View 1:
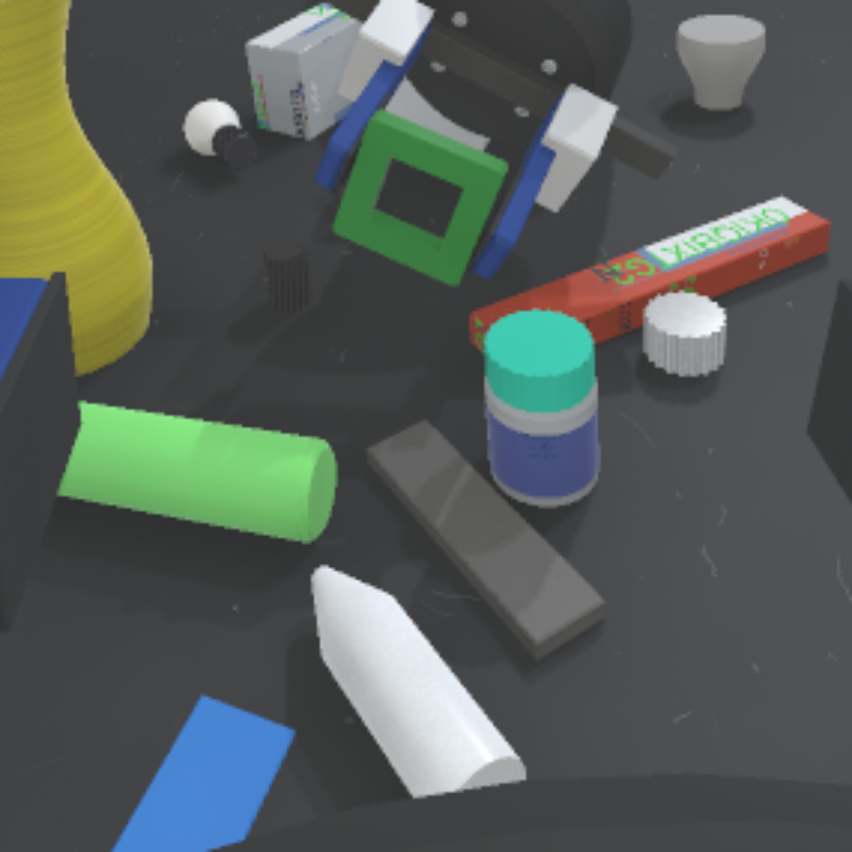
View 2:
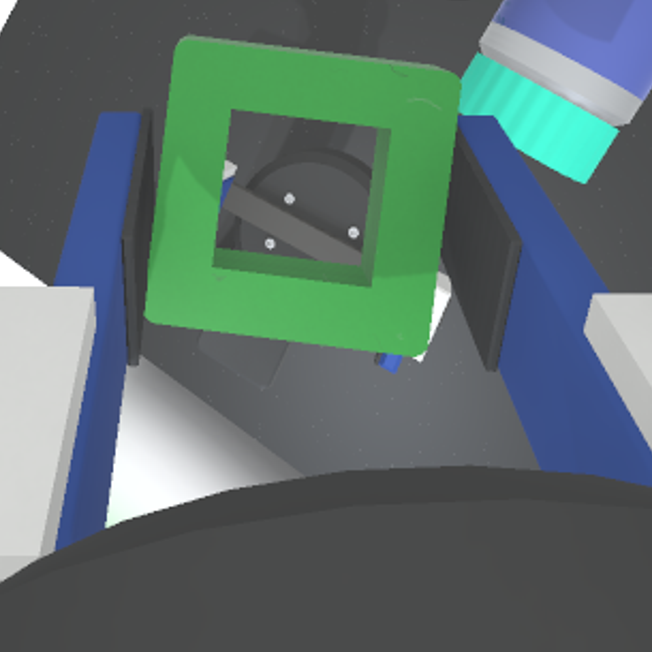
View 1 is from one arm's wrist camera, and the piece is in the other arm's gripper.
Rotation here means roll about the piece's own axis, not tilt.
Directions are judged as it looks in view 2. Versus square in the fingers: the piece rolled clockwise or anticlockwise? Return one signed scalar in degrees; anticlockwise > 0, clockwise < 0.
-7
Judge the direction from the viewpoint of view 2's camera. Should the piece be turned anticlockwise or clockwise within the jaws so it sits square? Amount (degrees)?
Anticlockwise, 7 deg
